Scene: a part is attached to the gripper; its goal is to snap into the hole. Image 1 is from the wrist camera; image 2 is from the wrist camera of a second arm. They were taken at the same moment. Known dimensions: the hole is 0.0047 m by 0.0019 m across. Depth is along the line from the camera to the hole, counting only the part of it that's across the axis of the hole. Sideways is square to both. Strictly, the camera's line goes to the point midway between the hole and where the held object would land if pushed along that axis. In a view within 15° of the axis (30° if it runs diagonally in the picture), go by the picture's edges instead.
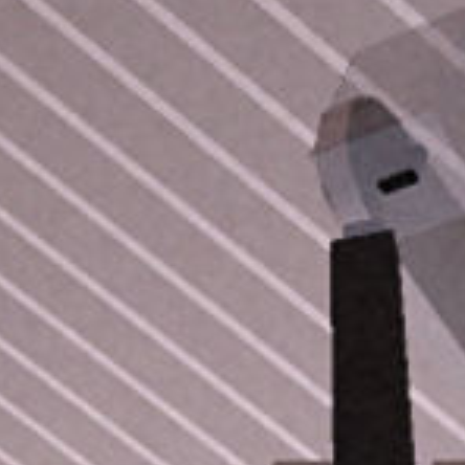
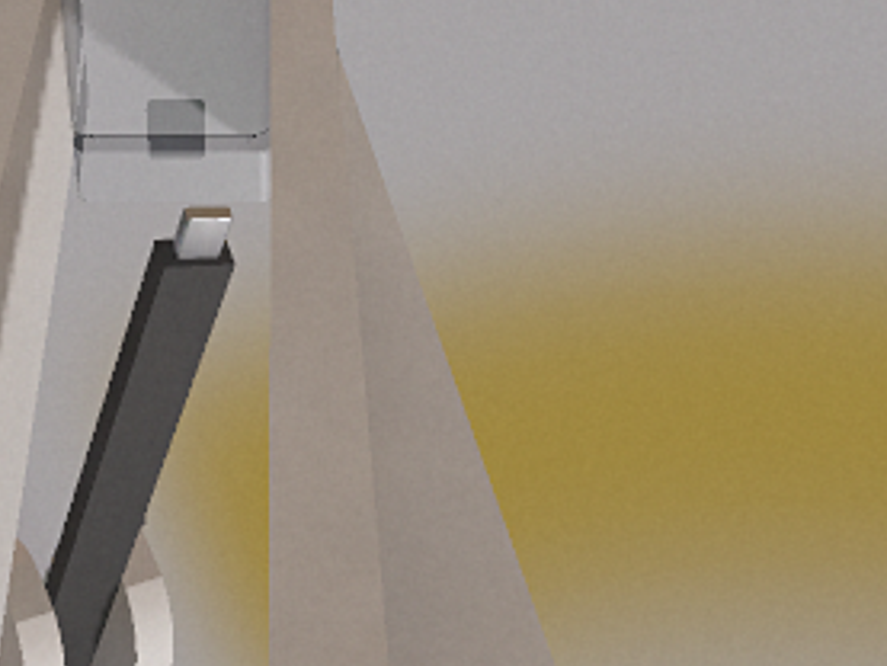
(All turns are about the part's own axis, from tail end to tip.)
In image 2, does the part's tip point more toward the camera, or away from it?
toward
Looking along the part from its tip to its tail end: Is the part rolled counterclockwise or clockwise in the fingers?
clockwise
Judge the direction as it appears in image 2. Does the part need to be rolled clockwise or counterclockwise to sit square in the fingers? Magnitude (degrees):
counterclockwise, 9 degrees
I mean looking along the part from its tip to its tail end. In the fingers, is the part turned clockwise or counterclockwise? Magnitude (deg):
clockwise, 9 degrees
